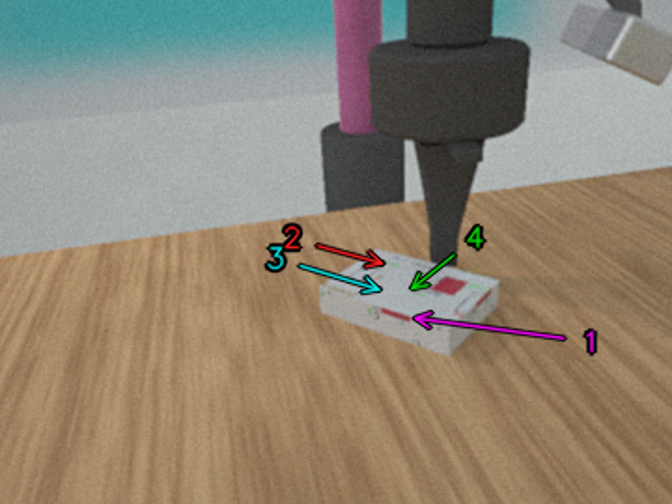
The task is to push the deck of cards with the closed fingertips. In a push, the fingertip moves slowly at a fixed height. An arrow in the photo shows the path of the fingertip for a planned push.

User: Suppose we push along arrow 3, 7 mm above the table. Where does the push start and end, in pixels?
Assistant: From (299, 265) to (378, 289)

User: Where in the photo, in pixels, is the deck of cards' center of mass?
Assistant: (408, 296)

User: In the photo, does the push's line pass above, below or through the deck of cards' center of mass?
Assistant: Through it

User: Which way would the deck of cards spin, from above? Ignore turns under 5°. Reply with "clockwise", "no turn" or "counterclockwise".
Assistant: no turn
